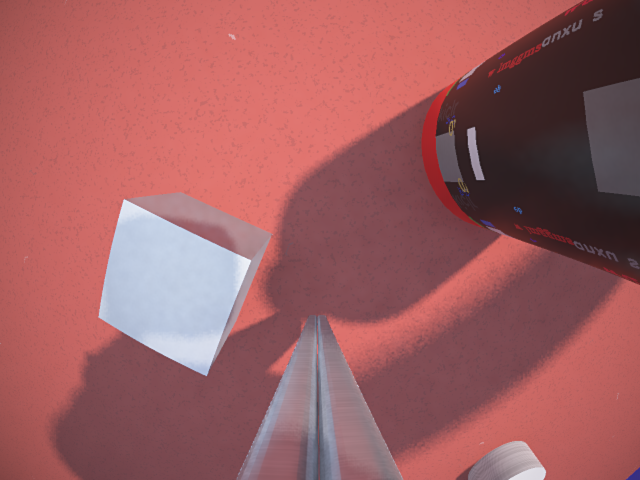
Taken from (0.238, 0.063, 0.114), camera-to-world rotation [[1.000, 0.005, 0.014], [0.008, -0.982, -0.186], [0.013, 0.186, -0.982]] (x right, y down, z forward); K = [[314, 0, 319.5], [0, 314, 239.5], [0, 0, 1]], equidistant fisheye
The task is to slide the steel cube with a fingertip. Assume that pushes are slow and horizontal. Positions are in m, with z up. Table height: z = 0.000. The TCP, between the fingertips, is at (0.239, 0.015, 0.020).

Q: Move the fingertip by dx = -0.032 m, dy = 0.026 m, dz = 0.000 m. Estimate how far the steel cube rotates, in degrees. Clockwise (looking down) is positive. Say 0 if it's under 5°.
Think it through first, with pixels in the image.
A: The push goes from (317, 330) to (216, 254).
In the image, it goes mostly left.
The center of mass is at (188, 273).
The push's line passes above the center of mass.
Pushing left, above the center of mass, turns it counterclockwise.
Answer: -30

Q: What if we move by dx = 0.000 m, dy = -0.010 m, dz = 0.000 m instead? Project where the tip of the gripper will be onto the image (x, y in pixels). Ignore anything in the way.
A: (317, 355)
